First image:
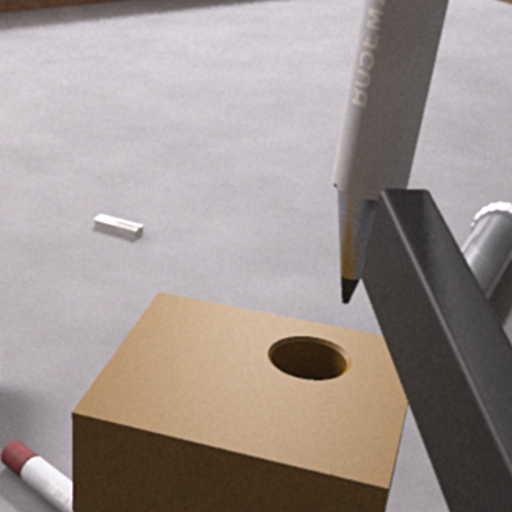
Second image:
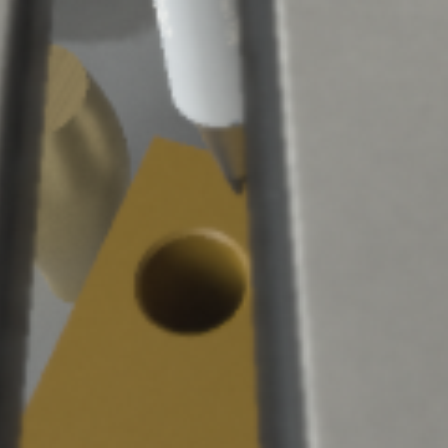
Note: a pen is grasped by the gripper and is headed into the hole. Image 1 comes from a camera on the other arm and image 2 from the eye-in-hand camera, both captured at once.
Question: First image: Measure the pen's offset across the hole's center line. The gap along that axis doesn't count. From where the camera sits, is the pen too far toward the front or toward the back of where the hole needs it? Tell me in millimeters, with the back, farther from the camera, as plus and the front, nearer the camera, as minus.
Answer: -6 mm
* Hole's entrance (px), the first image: (309, 357)
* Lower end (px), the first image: (345, 302)
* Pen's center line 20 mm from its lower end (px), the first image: (369, 181)
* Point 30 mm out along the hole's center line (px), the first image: (333, 191)
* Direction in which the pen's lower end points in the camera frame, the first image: [-0.05, 0.85, 0.52]
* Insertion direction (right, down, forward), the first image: [-0.01, 0.85, 0.52]
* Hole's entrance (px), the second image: (192, 280)
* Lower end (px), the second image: (238, 191)
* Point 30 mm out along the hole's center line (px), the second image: (162, 136)
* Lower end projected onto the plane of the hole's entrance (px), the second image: (249, 257)
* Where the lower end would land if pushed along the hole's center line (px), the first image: (333, 379)
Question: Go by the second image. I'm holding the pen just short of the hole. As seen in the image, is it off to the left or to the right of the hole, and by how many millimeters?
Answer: To the right, 7 mm
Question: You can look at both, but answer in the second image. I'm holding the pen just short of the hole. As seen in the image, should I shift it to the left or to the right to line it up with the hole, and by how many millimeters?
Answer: To the left, 7 mm
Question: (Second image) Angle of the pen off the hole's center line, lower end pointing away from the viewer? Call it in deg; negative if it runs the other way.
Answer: -2.0
